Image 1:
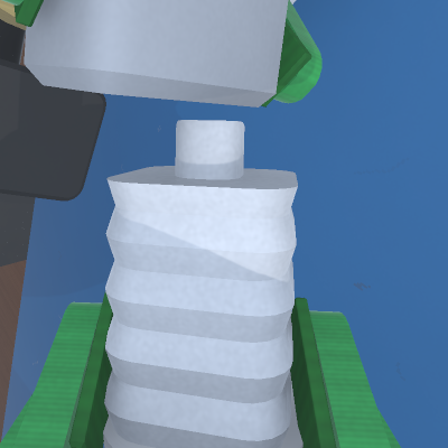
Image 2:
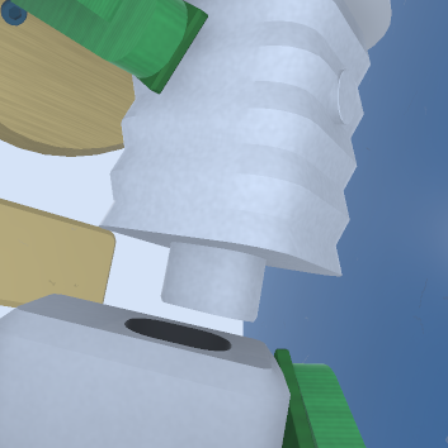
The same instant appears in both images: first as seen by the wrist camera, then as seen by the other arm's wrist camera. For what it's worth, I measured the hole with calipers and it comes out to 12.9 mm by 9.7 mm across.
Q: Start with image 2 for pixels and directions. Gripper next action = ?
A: Swing the gripped insert's rear end 7° nearer to the camera, pivoting on its tip. Roll it 30° anticlockwise, as seen from its rear end. Shift the gripped insert 3.0 mm to the left and 3.7 mm nearer to the camera. Then push it straight in.
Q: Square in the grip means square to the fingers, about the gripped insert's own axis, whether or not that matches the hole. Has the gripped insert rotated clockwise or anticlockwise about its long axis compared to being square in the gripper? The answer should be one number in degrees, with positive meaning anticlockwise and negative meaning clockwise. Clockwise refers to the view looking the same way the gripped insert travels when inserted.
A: 10
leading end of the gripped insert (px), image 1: [211, 121]
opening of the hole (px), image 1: [180, 99]
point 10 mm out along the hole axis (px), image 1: [173, 167]
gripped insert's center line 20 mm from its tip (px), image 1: [208, 258]
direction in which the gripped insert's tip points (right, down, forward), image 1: [0.02, -1.00, -0.03]
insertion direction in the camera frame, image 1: [0.11, -0.99, -0.12]
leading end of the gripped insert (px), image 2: [206, 311]
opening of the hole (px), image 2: [177, 333]
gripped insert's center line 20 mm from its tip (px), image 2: [233, 160]
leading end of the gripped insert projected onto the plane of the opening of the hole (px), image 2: [203, 332]
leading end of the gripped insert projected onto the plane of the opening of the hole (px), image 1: [213, 102]
